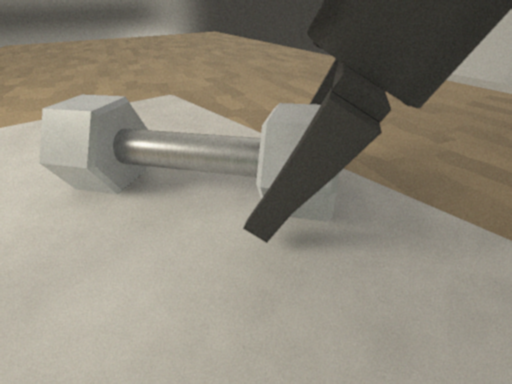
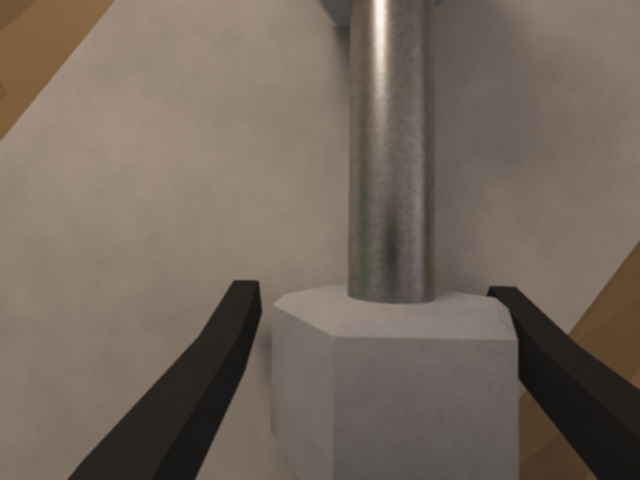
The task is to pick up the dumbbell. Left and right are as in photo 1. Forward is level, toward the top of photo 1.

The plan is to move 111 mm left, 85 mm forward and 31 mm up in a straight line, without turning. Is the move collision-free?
No
